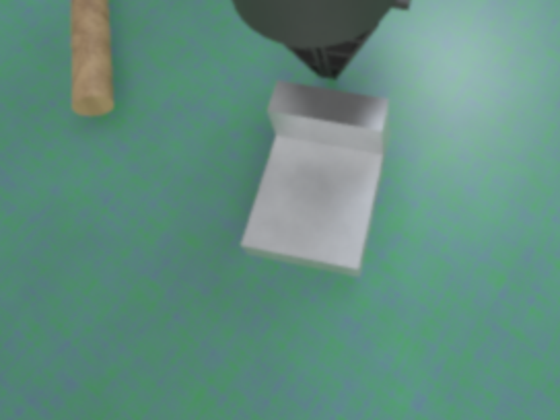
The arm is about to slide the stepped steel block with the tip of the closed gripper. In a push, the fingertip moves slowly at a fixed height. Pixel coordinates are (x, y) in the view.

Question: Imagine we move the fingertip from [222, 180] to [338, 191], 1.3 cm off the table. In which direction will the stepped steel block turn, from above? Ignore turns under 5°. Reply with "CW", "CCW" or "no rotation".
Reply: CCW
